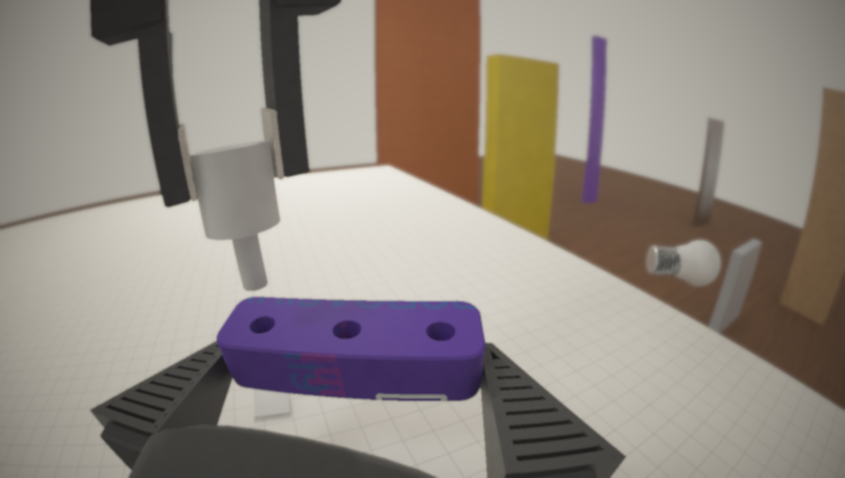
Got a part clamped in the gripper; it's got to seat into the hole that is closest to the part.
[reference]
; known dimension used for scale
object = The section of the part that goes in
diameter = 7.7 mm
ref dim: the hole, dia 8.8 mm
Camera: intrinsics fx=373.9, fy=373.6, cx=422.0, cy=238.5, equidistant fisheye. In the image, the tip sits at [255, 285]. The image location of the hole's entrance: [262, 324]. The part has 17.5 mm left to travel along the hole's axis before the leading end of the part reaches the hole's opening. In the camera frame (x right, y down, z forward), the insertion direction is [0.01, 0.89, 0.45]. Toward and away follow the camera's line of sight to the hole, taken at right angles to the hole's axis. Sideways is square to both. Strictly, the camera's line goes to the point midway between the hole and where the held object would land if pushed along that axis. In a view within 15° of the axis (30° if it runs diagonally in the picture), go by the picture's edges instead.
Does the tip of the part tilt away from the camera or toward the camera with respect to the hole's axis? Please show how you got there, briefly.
Tip at [255, 285]
30 mm back along its center line: [234, 182]
If it were straight, that would be at [232, 185]
The difference has a component of 3.4 px away from the camera
At about 0.99 px/mm, that's 3.4 / 0.99 = 3.4 mm
Its back end leans asin(3.4 / 30) = 7° that way, so its tip points toward the camera
So: Toward
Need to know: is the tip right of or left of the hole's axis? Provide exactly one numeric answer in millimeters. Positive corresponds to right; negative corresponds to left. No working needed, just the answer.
+1.5
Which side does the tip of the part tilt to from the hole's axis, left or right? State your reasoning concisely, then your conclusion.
Tip at [255, 285]
30 mm back along its center line: [234, 182]
If it were straight, that would be at [232, 185]
The difference has a component of 3.0 px right
At about 3.74 px/mm, that's 3.0 / 3.74 = 0.8 mm
Its back end leans asin(0.8 / 30) = 2° that way, so its tip points left
So: Left
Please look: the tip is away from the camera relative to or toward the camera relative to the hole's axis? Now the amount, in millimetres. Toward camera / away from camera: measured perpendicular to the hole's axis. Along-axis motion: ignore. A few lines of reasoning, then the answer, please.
Tip at [255, 285], hole at [262, 324]
Gap along the axis ≈ 17.5 mm
Pushed straight in, it lands at [269, 332]
Its miss has a component of 9.3 px toward the camera
Scale that way ≈ 1.89 px/mm
Offset = 9.3 / 1.89 = 4.9 mm
So: Toward, 4.9 mm
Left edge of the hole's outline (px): [249, 328]
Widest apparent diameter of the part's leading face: 26 px
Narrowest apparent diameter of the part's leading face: 11 px
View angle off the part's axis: 66 degrees
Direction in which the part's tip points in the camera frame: [0.05, 0.94, 0.34]
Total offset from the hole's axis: 5.2 mm
